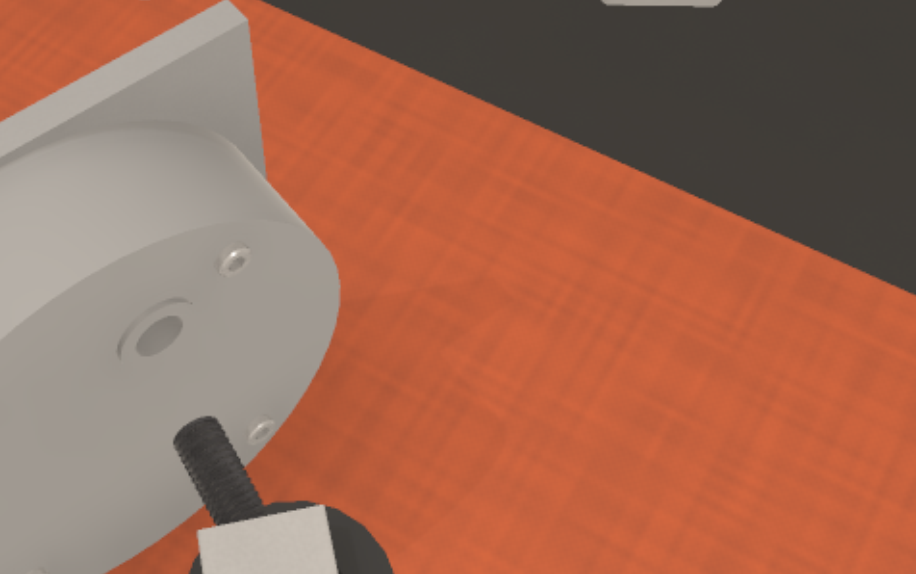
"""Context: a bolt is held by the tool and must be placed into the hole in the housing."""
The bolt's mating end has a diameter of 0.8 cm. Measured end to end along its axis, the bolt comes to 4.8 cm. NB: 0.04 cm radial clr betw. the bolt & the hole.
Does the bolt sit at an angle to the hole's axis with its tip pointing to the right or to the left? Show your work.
Tip at (195, 431)
10 mm back along its center line: (223, 484)
If it were straight, that would be at (231, 479)
The difference has a component of 9.4 px to the left
At about 6.81 px/mm, that's 9.4 / 6.81 = 1.4 mm
Its tail end leans asin(1.4 / 10) = 8° that way, so its tip points to the right
Final answer: Right
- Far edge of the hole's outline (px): (167, 347)
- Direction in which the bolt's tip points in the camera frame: [-0.49, -0.65, 0.58]
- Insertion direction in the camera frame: [-0.61, -0.58, 0.54]
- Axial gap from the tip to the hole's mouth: 17.7 mm
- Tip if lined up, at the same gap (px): (220, 413)
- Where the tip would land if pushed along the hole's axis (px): (135, 352)
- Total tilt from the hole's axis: 8 degrees
